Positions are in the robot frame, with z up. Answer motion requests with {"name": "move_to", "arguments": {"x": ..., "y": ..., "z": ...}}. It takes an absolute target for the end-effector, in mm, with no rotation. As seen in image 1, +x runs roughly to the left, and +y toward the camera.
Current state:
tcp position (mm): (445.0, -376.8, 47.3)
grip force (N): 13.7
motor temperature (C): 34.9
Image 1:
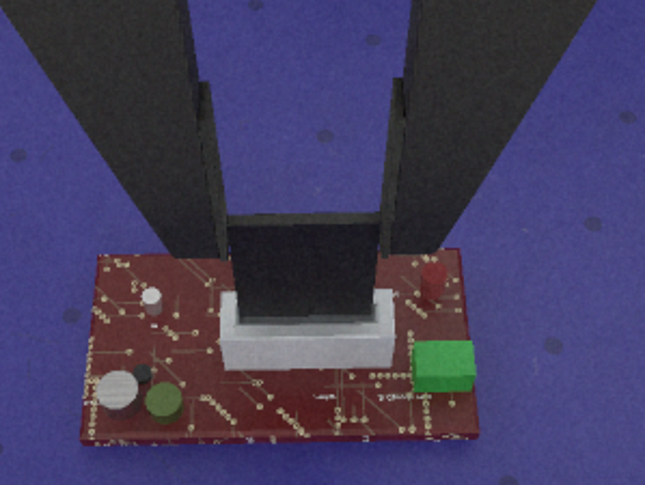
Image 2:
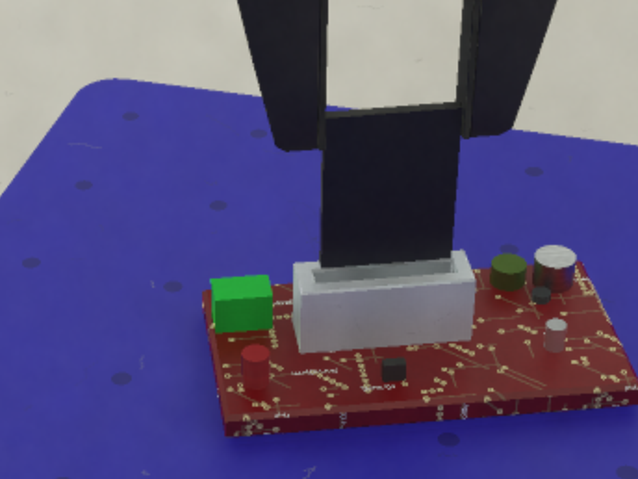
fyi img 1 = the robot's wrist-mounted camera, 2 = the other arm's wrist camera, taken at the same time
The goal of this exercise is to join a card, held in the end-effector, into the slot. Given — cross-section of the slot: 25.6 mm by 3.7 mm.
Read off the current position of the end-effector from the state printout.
(445.0, -376.8, 47.3)
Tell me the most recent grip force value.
13.7 N
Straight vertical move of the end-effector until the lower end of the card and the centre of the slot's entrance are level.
{"name": "move_to", "arguments": {"x": 445.0, "y": -376.8, "z": 45.5}}
